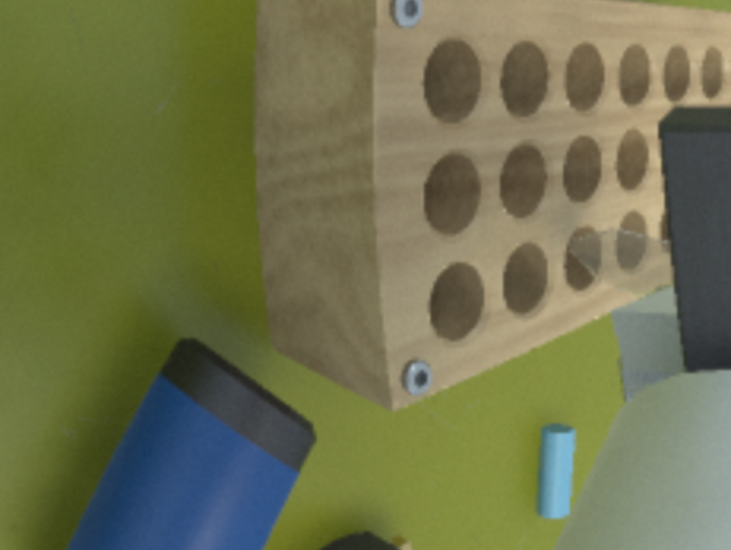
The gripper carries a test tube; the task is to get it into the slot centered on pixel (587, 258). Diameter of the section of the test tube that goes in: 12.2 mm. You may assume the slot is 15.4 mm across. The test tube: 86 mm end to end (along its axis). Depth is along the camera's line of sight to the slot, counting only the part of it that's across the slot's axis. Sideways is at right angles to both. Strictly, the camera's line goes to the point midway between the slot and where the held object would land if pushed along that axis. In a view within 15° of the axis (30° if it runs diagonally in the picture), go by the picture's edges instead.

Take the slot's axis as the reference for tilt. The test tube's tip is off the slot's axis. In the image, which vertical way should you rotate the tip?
Down
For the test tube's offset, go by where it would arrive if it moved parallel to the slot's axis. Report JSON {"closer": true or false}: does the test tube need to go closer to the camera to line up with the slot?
{"closer": false}
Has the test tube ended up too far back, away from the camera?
No
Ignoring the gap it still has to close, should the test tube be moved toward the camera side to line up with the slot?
No
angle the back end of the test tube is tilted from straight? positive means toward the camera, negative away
+5.0°
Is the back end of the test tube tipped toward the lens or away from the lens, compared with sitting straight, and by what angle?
Toward the lens, 5.0°
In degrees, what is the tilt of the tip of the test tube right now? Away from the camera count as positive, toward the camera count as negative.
+5.0°
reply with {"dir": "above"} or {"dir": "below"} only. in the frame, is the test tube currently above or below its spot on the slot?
{"dir": "above"}
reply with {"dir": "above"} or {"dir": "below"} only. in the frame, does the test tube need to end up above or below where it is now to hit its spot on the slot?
{"dir": "below"}
